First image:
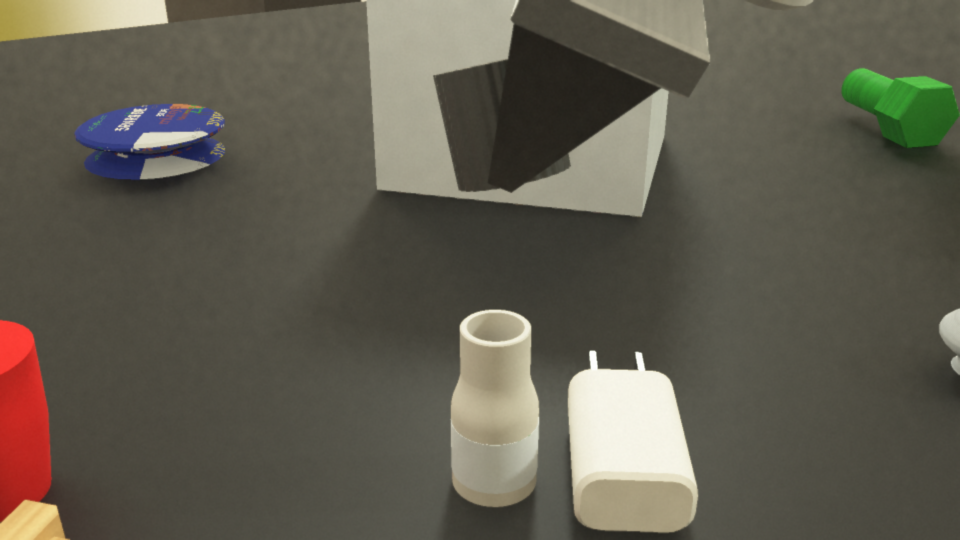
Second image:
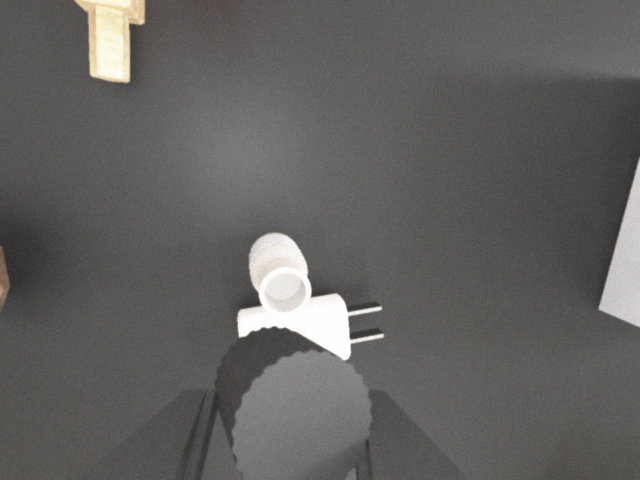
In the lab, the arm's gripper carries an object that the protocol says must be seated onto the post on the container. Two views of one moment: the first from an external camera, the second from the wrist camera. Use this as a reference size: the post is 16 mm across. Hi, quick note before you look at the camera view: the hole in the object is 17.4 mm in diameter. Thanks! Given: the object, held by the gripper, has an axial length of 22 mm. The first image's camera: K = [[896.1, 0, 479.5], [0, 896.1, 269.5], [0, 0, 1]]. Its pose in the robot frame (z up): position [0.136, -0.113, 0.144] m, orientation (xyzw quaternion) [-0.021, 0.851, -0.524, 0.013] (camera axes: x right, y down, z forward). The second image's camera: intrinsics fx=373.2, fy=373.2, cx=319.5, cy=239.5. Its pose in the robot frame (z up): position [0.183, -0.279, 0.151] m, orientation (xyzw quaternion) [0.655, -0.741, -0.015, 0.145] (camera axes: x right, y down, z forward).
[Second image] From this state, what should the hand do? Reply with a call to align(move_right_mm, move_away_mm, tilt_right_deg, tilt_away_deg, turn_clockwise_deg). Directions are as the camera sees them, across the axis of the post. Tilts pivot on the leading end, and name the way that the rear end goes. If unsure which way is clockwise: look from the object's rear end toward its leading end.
align(8.1, -3.2, -13, 12, 0)
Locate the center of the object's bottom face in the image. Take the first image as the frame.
[514, 177]
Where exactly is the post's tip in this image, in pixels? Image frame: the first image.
[495, 326]
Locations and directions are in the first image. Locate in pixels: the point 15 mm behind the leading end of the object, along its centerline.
[498, 101]
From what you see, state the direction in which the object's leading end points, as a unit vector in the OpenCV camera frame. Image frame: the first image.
[0.21, 0.95, 0.23]
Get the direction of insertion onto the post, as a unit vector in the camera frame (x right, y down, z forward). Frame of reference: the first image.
[0.00, 0.89, 0.45]
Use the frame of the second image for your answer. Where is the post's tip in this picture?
[285, 292]
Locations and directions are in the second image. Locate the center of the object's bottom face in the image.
[270, 380]
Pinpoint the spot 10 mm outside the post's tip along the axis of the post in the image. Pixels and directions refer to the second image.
[289, 305]
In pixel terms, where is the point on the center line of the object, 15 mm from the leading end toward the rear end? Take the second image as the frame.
[292, 407]
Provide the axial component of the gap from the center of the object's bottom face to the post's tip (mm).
38.5
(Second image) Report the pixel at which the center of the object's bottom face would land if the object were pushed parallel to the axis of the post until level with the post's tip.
[261, 308]
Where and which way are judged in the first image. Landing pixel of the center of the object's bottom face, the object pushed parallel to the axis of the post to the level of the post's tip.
[511, 345]
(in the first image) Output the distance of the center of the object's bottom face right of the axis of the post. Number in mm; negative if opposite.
+3.5
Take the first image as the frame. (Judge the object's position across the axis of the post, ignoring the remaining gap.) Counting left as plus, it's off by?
-3.5 mm
